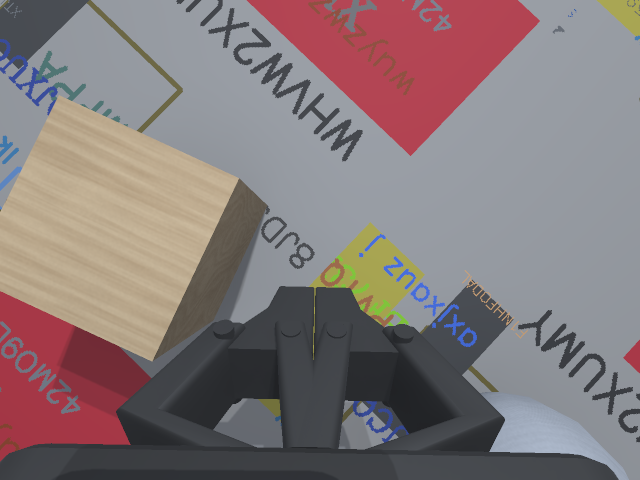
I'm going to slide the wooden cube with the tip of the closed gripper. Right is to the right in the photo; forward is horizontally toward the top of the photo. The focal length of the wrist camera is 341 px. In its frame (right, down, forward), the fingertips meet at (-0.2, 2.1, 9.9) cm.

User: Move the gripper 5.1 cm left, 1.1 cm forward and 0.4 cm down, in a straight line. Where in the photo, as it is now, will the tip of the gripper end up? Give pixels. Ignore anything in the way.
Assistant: (146, 272)

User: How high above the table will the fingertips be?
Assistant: 2.7 cm

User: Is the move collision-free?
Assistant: No

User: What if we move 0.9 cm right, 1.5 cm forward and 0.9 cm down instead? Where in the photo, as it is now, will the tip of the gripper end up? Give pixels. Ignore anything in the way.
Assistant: (342, 257)
